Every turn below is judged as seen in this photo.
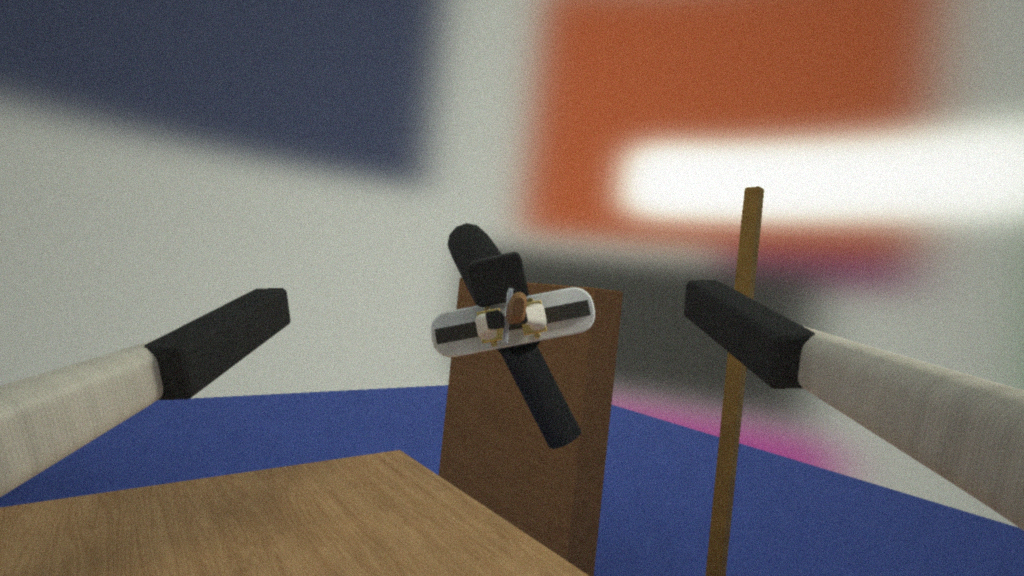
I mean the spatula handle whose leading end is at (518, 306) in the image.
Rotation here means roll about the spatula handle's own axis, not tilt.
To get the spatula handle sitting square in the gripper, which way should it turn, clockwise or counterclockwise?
Counterclockwise

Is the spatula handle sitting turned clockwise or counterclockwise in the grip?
Clockwise
